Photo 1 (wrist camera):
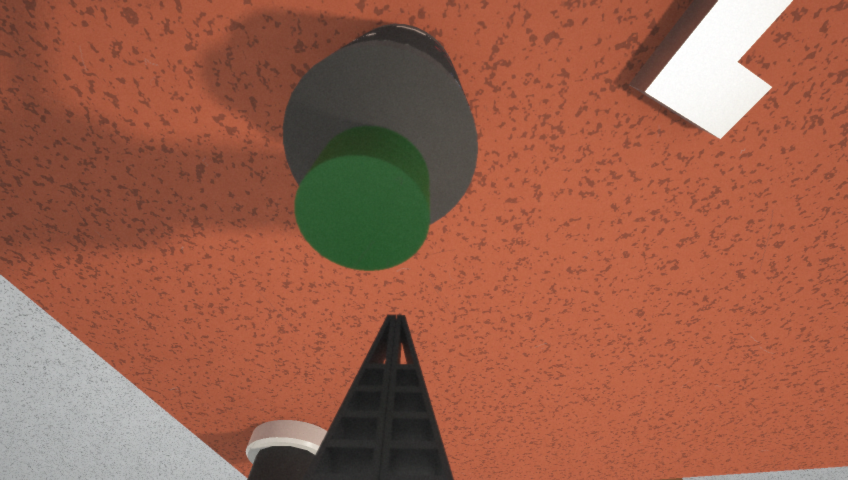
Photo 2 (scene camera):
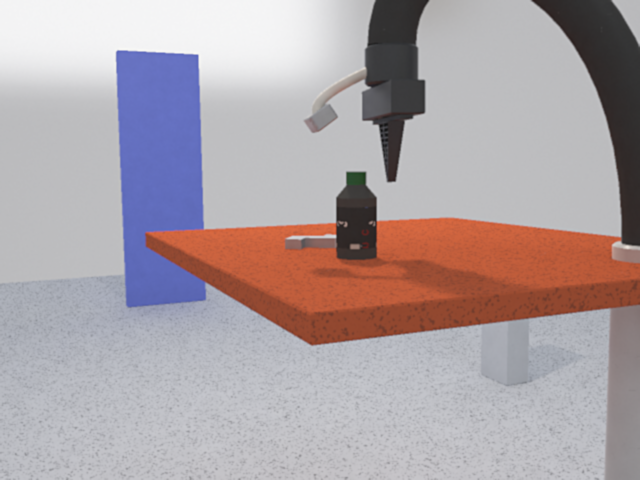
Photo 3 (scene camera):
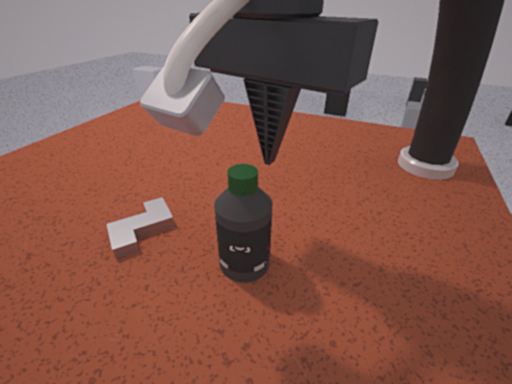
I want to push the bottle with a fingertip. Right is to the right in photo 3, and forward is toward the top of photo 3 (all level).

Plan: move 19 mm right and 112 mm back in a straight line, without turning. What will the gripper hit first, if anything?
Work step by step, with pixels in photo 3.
Path of the gripper's tip: (269, 162) to (301, 237)
Height above the table: 103 mm to 103 mm
Nothing is in the way.
Answer: Nothing
